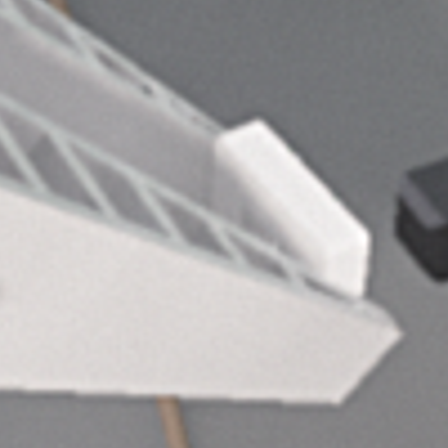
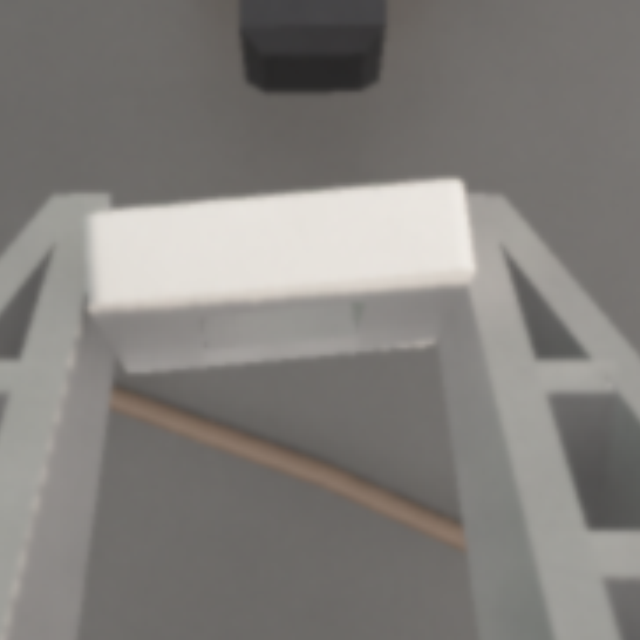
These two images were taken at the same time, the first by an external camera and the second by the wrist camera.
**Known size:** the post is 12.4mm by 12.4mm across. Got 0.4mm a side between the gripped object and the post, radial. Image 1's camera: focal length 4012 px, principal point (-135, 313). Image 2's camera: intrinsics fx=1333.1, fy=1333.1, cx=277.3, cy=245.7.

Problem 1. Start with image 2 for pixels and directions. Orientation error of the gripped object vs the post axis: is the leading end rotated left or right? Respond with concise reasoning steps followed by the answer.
Leading end at (273, 245)
10 mm back along its center line: (285, 360)
If it were straight, that would be at (273, 361)
The difference has a component of 11.5 px right
At about 11.99 px/mm, that's 11.5 / 11.99 = 1.0 mm
Its rear end leans asin(1.0 / 10) = 6° that way, so its leading end points left
Answer: left

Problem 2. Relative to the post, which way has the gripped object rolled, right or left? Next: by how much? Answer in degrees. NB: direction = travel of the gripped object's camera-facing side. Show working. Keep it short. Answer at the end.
Across its leading end, its midline runs from (104, 261) to (441, 229)
Matched to the post, that would run from (104, 262) to (442, 228)
So it's rolled about 1° right
Answer: right, 1 degree

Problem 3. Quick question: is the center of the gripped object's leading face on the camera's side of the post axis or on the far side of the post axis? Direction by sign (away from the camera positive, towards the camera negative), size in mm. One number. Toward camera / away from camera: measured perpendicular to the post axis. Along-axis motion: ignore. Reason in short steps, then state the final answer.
Image 2: leading end at (273, 245), post at (312, 73)
Image 1: leading end at (305, 247), post at (410, 232)
Let g be the gap along the axis, d the offset away from image 2's camera, and s the offset to the right in image 2
s ≈ -3.4 mm
In image 2 it looks 14.5 mm out along the axis: 0.92 g + 0.38 d + 0.01 s = 14.5
In image 1 it looks -2.5 mm across the axis (down is positive): 0.67 d + 0.74 s = -2.5
Solving: g = 15.8 mm, d = 0.0 mm
Answer: 0.0
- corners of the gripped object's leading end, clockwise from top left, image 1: (258, 117), (370, 235), (352, 378), (244, 259)
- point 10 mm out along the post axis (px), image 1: (350, 251)
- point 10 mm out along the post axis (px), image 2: (313, 181)
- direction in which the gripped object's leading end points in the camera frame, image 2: [-0.10, -0.96, 0.27]
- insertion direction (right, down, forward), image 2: [0.00, -0.97, 0.26]
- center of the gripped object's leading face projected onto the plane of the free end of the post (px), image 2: (273, 74)
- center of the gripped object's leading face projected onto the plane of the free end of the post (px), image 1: (398, 217)

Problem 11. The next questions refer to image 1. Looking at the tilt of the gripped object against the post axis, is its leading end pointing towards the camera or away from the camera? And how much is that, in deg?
away, 4 degrees
